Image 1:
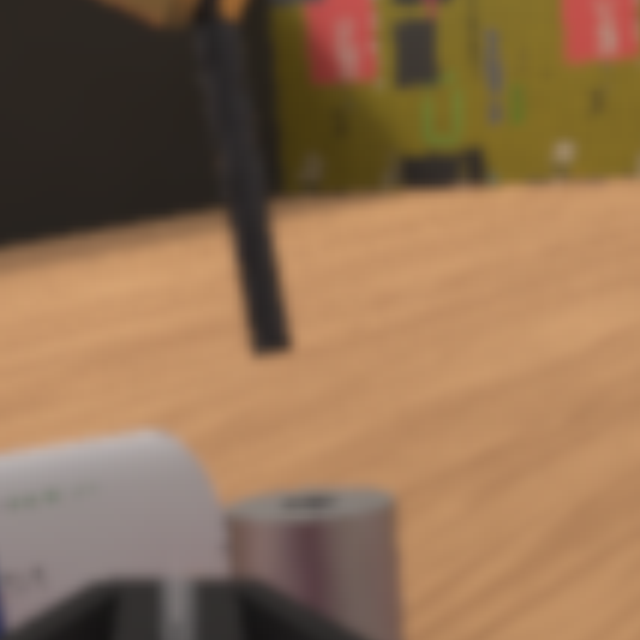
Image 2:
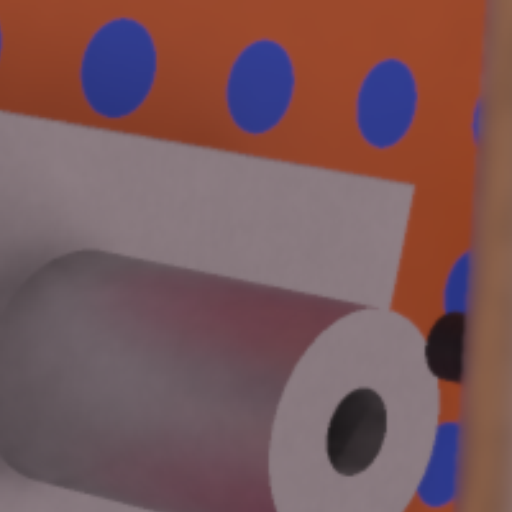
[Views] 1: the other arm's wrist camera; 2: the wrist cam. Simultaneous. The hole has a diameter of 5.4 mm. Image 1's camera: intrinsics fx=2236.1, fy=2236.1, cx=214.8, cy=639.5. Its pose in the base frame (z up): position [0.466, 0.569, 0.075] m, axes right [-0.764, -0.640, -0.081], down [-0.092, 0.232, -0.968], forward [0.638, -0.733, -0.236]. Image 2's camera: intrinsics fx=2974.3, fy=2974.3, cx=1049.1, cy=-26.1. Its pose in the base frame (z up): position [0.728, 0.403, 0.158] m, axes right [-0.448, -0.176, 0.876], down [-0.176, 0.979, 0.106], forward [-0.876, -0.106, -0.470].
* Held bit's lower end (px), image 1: [273, 354]
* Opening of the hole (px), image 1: [309, 502]
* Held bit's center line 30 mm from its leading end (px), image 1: [213, 18]
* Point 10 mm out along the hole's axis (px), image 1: [301, 388]
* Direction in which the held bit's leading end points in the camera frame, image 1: [0.18, 0.97, 0.13]
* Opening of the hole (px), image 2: [357, 431]
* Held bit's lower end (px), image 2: [446, 345]
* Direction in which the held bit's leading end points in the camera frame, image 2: [-0.81, -0.07, 0.59]
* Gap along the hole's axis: 12 mm
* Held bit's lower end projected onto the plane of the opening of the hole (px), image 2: [286, 311]
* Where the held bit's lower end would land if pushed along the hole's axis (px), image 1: [282, 484]
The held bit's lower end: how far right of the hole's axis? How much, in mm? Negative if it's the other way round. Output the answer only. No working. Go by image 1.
-2
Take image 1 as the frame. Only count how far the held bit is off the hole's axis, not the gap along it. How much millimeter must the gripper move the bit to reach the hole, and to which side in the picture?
2 mm to the right
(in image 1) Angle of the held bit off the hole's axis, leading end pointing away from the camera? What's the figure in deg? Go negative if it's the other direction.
-6
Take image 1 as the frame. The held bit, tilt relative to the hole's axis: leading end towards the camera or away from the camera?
Towards
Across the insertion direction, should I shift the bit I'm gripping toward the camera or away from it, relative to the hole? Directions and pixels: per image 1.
I should shift it toward the camera.
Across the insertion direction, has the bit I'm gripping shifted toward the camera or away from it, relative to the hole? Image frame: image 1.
It has shifted away from the camera.
